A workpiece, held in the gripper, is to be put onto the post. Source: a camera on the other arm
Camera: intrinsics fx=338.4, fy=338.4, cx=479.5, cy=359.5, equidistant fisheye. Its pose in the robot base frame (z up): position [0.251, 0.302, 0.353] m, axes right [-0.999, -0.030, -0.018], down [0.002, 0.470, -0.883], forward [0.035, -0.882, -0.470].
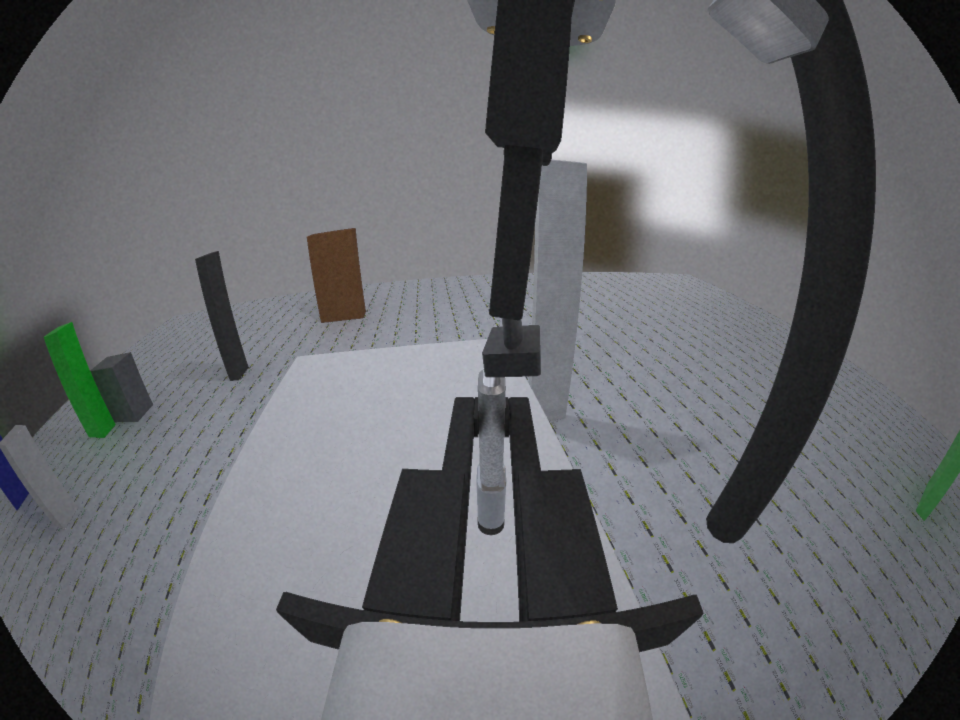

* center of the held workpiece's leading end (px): (515, 360)
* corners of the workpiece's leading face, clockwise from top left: (494, 347), (540, 345), (541, 376), (484, 378)
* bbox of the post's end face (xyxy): [483, 366, 500, 387]
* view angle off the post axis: 58.3°
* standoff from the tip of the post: 7 mm
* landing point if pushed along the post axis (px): (514, 375)

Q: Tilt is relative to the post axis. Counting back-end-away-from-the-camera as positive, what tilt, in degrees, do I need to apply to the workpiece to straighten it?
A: -5.0 degrees

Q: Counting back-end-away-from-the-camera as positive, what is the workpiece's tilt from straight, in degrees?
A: 5.0 degrees

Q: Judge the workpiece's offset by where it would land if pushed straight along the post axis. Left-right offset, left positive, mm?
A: -8 mm

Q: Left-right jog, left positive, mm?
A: 8 mm

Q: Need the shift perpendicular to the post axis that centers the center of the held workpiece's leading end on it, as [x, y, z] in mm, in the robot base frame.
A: [8.5, 0.4, 0.0]

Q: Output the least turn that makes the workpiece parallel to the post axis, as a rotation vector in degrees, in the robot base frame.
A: [-5, -5, 0]

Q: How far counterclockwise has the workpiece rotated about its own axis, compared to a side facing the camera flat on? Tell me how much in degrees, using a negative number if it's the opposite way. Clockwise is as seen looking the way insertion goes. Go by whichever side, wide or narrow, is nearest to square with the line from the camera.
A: -5.5

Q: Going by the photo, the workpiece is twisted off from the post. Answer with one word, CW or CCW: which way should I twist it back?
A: CCW

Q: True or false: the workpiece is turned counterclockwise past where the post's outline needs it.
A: False

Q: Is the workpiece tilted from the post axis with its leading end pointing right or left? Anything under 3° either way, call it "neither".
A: right

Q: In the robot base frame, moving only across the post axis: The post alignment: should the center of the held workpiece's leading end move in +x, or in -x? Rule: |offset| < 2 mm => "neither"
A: +x

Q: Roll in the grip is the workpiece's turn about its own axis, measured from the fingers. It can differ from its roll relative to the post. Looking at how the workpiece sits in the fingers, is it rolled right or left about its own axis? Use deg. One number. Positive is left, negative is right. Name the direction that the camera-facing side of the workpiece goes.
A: -0.1
